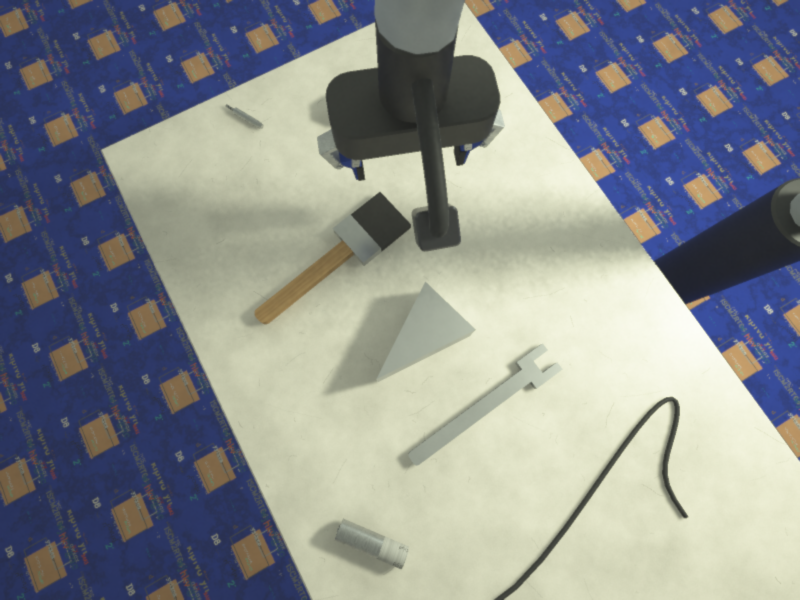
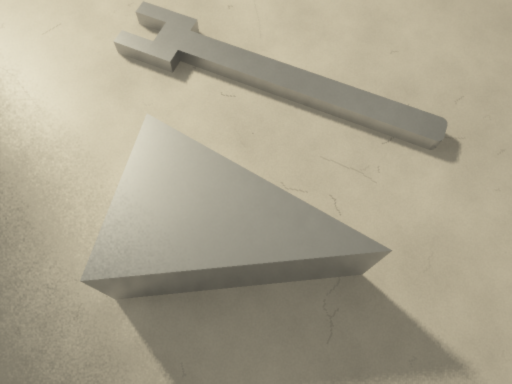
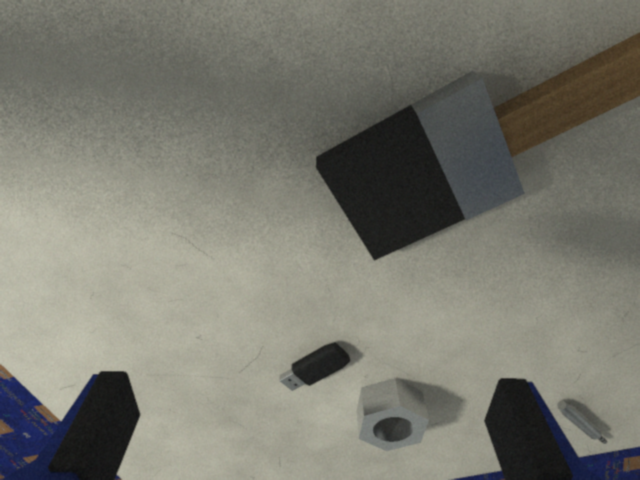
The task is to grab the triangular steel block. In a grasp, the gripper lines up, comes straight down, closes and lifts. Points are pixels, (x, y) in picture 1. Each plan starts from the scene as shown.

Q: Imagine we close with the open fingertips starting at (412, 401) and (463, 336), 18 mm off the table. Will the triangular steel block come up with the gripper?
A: No

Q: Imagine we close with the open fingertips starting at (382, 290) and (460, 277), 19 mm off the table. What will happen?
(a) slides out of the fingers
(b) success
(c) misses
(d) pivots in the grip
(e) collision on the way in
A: a
